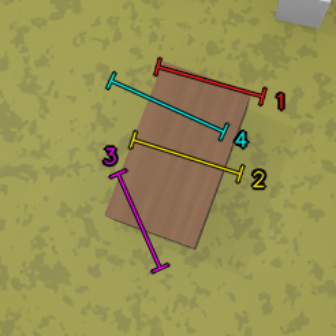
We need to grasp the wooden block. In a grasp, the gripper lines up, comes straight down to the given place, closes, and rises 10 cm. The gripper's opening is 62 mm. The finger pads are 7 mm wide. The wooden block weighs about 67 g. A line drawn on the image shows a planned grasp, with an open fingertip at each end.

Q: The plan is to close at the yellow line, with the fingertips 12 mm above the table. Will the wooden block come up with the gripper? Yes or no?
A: Yes
